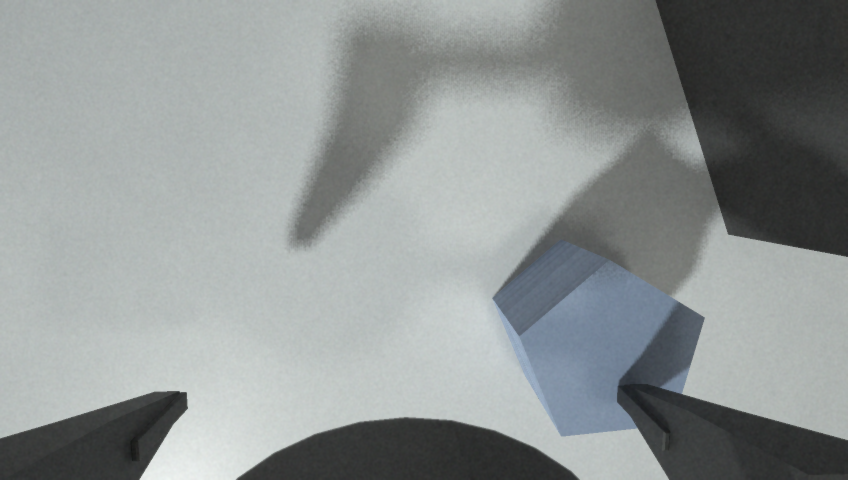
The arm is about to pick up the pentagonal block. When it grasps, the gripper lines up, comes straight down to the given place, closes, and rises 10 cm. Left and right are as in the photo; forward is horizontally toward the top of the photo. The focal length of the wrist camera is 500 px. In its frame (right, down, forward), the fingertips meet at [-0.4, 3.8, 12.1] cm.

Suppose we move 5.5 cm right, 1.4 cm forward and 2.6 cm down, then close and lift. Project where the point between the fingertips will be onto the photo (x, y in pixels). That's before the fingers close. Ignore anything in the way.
[591, 310]

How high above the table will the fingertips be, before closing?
1.3 cm

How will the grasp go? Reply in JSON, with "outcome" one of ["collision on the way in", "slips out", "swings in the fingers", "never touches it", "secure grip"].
{"outcome": "secure grip"}
